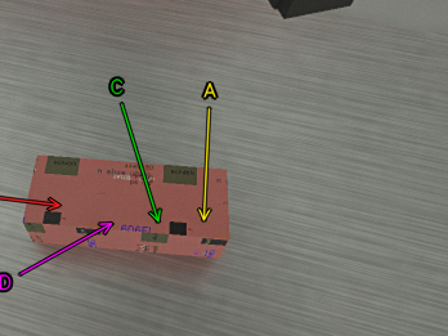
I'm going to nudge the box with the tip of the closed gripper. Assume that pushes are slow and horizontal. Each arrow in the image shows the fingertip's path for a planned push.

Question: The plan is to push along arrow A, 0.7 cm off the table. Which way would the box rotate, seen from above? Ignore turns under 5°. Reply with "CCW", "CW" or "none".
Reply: CW
